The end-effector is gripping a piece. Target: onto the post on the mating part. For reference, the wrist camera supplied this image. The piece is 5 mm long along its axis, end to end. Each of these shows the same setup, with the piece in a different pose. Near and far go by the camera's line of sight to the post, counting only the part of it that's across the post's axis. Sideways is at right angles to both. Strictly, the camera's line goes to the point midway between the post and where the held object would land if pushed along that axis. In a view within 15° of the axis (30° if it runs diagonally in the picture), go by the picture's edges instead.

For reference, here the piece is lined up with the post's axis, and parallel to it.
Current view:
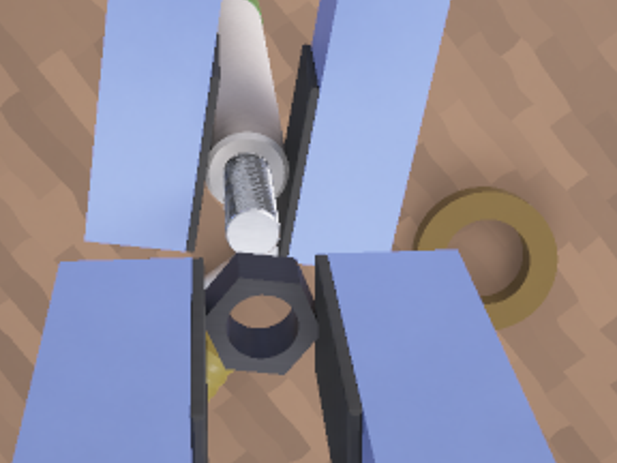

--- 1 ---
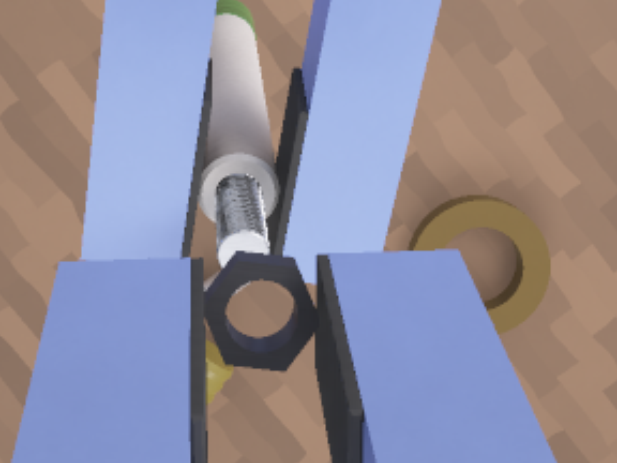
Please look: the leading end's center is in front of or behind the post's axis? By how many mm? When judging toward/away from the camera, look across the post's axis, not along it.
In front, 3 mm
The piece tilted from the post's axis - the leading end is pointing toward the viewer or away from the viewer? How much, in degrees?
Away, 17 deg
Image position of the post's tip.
(243, 254)
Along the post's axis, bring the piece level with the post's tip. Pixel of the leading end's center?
(251, 227)

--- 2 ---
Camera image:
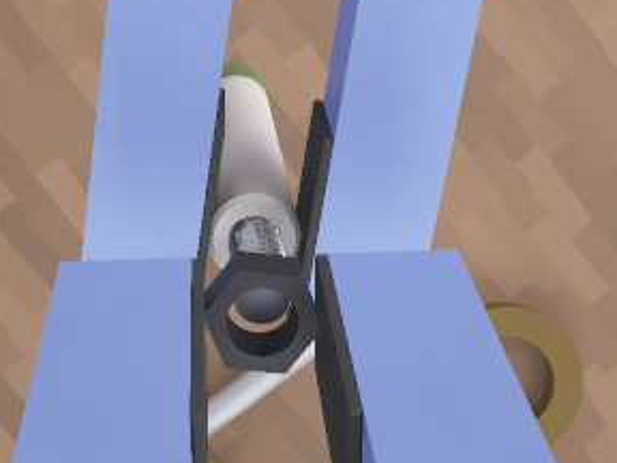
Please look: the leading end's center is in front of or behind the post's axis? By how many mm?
0 mm
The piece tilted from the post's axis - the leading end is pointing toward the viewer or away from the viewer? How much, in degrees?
0 deg
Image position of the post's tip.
(262, 297)
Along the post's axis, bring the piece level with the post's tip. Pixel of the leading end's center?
(259, 299)

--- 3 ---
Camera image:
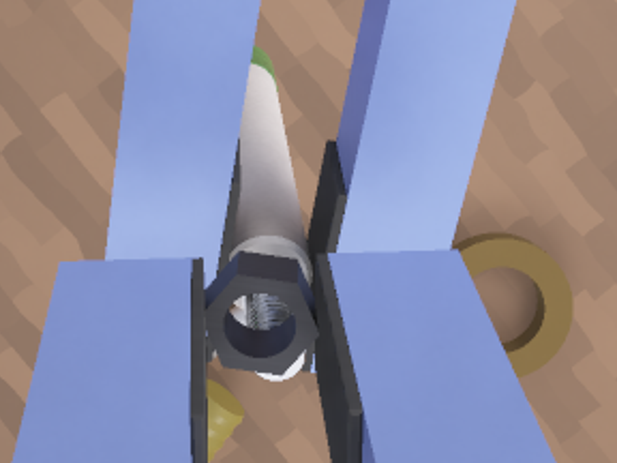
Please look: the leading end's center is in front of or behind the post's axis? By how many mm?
In front, 8 mm
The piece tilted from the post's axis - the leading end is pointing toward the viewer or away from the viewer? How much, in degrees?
Away, 2 deg
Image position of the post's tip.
(277, 357)
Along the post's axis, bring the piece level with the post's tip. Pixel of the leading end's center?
(260, 288)

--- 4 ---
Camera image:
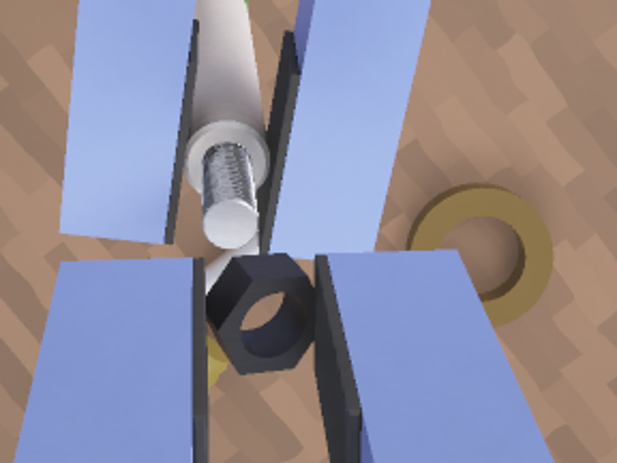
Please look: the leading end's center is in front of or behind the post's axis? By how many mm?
Behind, 3 mm
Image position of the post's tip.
(230, 225)
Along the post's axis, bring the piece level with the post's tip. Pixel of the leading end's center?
(247, 249)

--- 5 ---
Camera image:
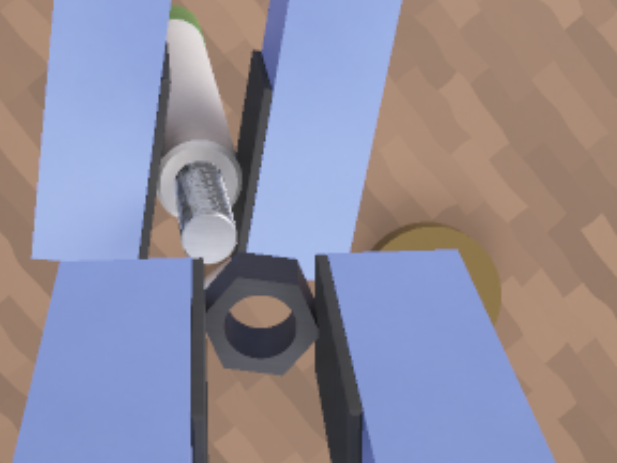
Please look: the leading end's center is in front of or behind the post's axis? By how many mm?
Behind, 3 mm
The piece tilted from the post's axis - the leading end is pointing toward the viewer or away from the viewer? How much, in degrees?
Toward, 2 deg
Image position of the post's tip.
(209, 239)
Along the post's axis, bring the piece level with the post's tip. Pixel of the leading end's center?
(249, 255)

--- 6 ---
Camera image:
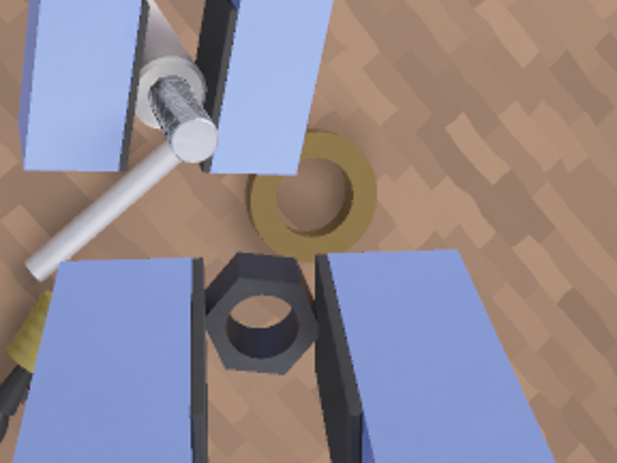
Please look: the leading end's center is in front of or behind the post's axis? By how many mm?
Behind, 4 mm
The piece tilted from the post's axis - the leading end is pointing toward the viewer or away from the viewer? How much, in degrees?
Away, 6 deg
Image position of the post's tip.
(195, 141)
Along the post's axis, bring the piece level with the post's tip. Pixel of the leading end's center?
(194, 172)

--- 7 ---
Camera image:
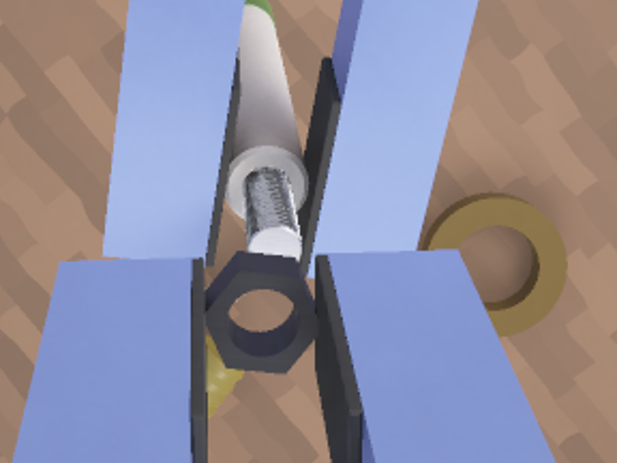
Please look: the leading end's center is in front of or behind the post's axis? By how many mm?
In front, 1 mm
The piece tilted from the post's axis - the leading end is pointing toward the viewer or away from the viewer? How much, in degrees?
Away, 6 deg
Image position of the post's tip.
(275, 251)
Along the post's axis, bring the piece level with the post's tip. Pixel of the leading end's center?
(254, 245)
